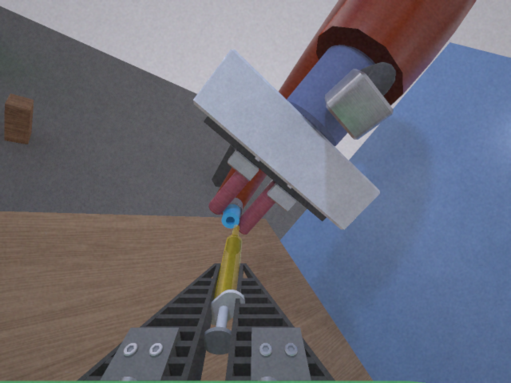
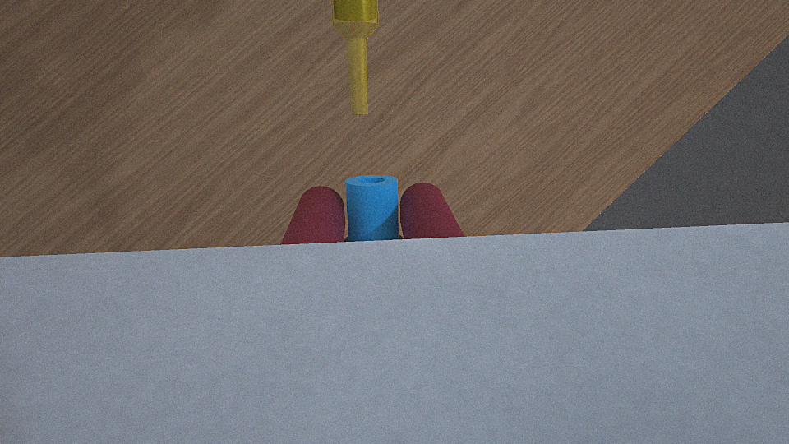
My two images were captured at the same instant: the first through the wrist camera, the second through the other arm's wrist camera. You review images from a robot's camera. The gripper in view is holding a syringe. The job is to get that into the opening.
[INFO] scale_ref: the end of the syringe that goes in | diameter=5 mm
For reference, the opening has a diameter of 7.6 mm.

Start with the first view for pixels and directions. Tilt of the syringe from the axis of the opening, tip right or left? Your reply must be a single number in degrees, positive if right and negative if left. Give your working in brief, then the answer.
Tip at x=236, y=227
50 mm back along its center line: x=229, y=271
If it were straight, that would be at x=229, y=272
The difference has a component of 0.4 px right
At about 1.83 px/mm, that's 0.4 / 1.83 = 0.2 mm
Its rear end leans asin(0.2 / 50) = 0° that way
Final answer: 0
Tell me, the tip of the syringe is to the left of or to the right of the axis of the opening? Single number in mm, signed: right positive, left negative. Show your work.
Tip at x=236, y=227, opening at x=230, y=220
Gap along the axis ≈ 18.4 mm
Pushed straight in, it lands at x=238, y=216
Its miss has a component of 6.8 px right
Scale that way ≈ 1.19 px/mm
Offset = 6.8 / 1.19 = 5.7 mm
Final answer: 5.7
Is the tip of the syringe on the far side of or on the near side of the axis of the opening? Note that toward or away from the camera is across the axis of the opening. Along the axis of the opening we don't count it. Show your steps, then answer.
The first view: tip at x=236, y=227, opening at x=230, y=220
The second view: tip at x=359, y=114, opening at x=371, y=180
Let g be the gap along the axis, d the offset away from the first view's camera, and s the offset to the right in the first view
s ≈ 5.8 mm
In the first view it looks 3.7 mm out along the axis: 0.47 g + 0.88 d - 0.03 s = 3.7
In the second view it looks 16.4 mm out along the axis: 0.98 g + 0.18 d - 0.1 s = 16.4
Solving: g = 18.3 mm, d = -5.4 mm
Final answer: Near side
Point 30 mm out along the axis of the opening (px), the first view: x=226, y=240
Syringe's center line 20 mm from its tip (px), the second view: x=355, y=26
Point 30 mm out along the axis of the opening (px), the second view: x=367, y=67
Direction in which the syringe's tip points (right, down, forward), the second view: [0.02, 0.95, 0.32]
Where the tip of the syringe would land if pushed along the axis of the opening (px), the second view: x=362, y=186
